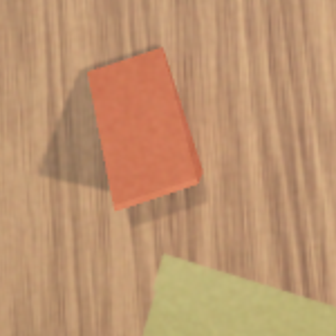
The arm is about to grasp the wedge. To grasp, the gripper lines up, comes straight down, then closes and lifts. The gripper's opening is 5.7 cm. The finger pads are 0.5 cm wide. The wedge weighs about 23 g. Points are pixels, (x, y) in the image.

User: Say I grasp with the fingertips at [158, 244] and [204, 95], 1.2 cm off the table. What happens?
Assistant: It slips out as the fingers close.
